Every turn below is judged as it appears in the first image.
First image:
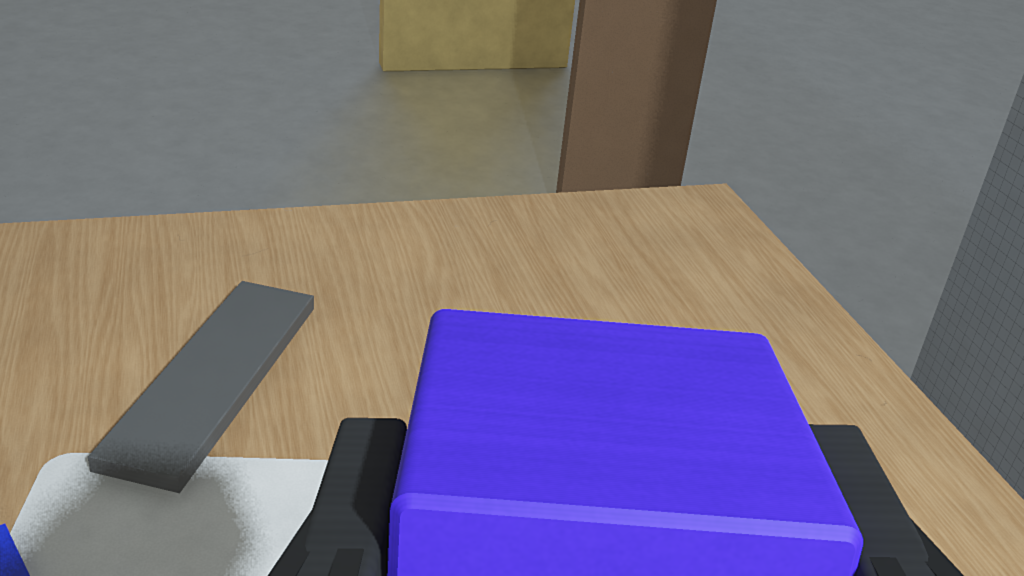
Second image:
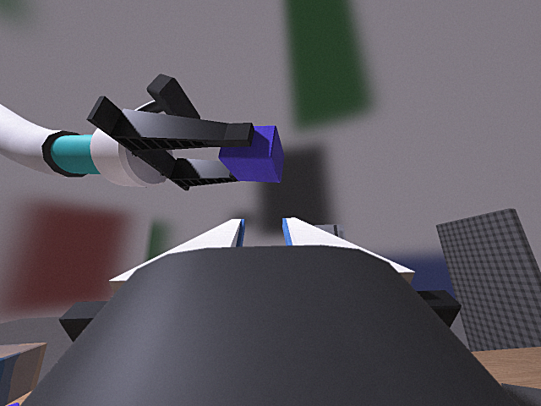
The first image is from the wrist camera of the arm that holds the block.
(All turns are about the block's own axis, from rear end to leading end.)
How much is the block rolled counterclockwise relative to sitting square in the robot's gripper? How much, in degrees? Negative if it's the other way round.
-4
